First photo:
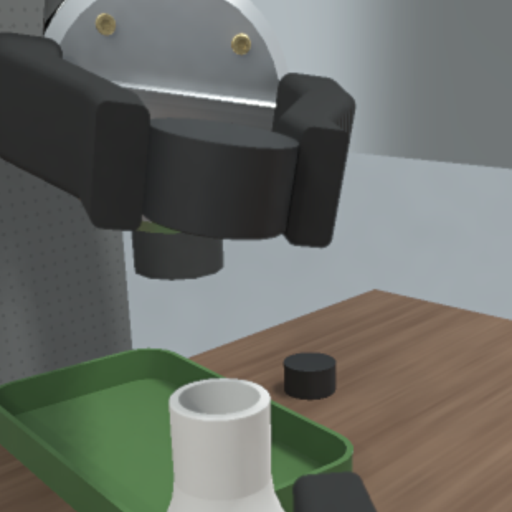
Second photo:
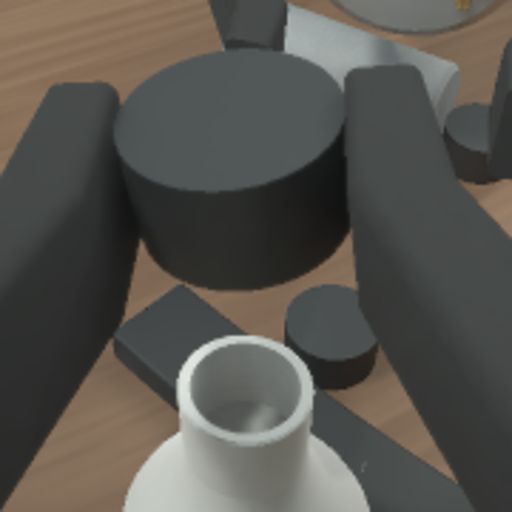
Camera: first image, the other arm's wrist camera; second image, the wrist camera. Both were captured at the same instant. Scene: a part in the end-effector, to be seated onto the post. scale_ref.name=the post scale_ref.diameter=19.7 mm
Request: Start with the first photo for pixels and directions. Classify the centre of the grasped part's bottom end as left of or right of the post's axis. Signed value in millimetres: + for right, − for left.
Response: +0.3
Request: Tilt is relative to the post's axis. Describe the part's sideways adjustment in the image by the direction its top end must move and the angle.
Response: Left, 9°
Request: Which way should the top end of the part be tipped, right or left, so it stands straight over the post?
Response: It should be tipped left.
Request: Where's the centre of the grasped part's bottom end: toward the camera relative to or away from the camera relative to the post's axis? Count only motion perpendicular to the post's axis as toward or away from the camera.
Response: Toward
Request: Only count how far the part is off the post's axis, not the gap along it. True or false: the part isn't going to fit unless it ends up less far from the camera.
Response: False
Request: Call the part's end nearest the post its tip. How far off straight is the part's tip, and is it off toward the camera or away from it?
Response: 2°, away from the camera
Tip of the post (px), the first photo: (219, 397)
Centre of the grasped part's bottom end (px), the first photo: (213, 220)
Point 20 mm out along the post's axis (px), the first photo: (215, 298)
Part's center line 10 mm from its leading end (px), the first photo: (220, 162)
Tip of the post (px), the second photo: (245, 387)
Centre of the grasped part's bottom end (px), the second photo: (247, 214)
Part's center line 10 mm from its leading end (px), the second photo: (235, 149)
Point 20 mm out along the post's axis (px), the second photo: (245, 302)
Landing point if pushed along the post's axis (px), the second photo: (245, 377)
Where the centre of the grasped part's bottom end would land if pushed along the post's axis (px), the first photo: (221, 400)
